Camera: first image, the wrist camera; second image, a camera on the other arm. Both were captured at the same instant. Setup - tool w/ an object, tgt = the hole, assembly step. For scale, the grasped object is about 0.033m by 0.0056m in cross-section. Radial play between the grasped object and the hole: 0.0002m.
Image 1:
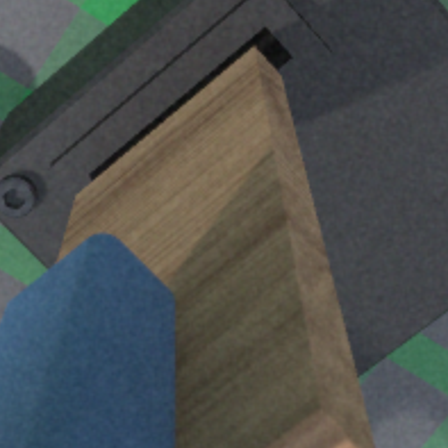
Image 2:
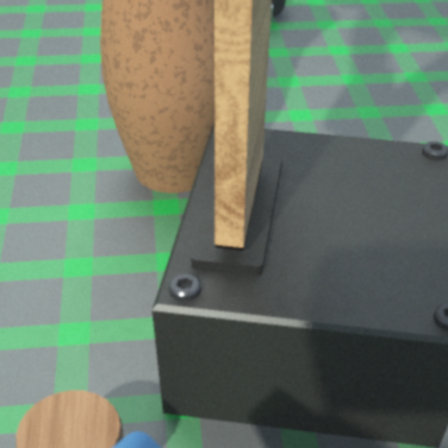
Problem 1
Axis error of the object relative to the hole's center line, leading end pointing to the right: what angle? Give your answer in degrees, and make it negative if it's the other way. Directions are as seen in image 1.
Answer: 0
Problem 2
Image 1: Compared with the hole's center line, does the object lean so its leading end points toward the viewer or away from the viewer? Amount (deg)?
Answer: 0°
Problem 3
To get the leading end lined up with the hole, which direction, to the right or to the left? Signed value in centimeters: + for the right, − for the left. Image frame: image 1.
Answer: 0.15
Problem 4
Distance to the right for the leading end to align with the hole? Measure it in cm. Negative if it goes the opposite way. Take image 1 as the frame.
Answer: 0.15
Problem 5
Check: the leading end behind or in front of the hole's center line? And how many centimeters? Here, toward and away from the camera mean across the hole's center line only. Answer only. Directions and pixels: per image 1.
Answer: Behind, 0.20 cm
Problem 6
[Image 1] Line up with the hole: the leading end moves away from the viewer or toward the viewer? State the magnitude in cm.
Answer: Toward, 0.20 cm
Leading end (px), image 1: [176, 136]
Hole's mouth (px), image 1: [188, 117]
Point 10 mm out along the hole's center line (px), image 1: [187, 142]
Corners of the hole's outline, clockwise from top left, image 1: [87, 175], [265, 26], [293, 57], [115, 204]
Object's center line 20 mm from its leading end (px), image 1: [172, 196]
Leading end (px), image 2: [240, 198]
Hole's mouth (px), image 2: [240, 201]
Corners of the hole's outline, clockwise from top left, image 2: [238, 158], [262, 161], [243, 250], [214, 247]
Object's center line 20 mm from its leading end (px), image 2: [243, 112]
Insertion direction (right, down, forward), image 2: [-0.02, 0.68, 0.74]
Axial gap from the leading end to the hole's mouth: 0.26 cm
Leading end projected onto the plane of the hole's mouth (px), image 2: [240, 208]
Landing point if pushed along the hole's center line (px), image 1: [177, 129]
